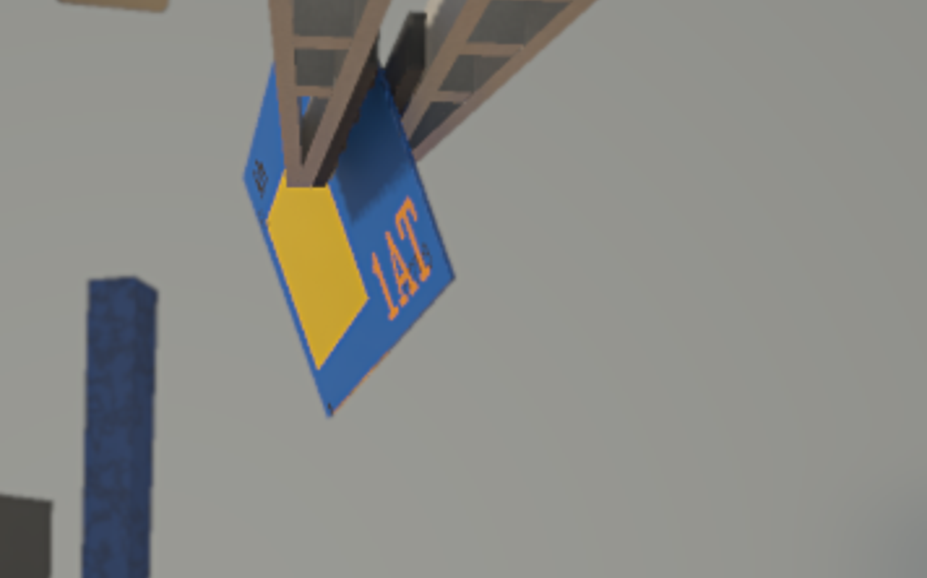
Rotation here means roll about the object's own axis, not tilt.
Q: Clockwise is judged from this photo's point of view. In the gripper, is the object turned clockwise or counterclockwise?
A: counterclockwise
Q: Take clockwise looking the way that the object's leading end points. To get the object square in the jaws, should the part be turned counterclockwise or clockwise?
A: clockwise
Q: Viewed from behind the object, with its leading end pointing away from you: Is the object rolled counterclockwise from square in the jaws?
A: yes
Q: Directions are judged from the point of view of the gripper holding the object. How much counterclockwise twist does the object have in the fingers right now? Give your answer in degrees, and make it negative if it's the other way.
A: 21
